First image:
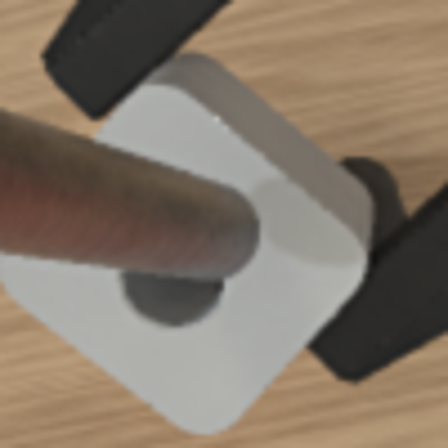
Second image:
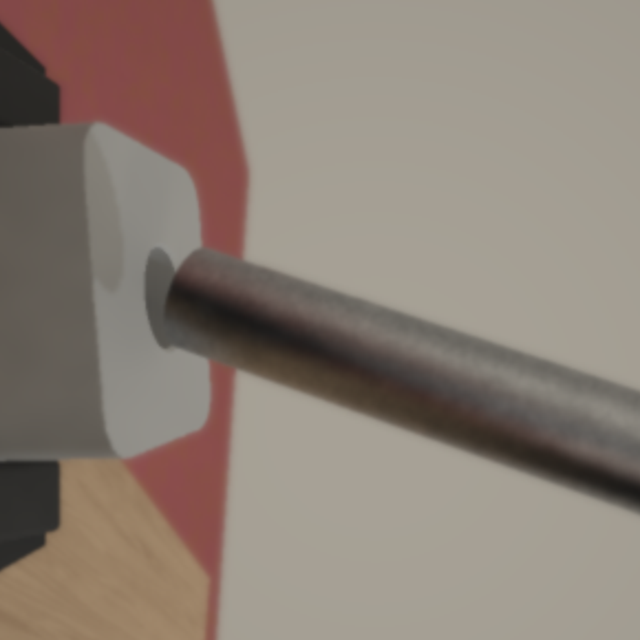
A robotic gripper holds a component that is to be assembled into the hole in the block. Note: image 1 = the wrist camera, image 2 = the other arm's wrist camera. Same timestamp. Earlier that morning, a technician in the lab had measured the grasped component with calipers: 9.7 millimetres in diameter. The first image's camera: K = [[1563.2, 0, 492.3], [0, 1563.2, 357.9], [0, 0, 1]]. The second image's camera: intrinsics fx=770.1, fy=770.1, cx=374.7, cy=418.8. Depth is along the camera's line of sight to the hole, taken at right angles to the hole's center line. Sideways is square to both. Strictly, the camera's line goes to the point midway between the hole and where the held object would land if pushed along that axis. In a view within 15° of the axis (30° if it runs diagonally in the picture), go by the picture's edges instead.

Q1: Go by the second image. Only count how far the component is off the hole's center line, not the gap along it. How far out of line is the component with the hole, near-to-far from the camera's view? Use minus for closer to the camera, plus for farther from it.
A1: -8.5 mm

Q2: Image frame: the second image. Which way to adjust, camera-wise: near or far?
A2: Far.

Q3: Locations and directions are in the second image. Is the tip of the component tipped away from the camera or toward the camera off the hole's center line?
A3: Away

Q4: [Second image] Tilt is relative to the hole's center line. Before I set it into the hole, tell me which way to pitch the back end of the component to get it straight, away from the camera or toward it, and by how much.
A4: Away from the camera by 10°

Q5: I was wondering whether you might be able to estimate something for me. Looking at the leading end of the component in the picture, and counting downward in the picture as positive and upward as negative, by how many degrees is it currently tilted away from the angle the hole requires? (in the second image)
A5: -19°

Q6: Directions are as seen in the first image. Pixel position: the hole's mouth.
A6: [172, 279]

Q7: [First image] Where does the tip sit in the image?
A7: [212, 232]

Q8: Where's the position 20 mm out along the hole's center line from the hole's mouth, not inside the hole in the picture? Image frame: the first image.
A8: [136, 344]

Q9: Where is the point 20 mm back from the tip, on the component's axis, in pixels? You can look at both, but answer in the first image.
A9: [139, 214]

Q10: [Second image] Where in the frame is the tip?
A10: [193, 298]

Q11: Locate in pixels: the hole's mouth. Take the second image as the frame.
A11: [166, 298]

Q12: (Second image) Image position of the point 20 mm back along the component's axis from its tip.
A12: [392, 367]

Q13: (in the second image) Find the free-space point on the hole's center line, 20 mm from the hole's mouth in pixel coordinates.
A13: [356, 290]

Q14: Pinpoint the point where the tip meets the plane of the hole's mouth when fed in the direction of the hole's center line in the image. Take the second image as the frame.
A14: [133, 300]

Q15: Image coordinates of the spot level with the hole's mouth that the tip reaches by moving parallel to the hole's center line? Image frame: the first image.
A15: [220, 216]
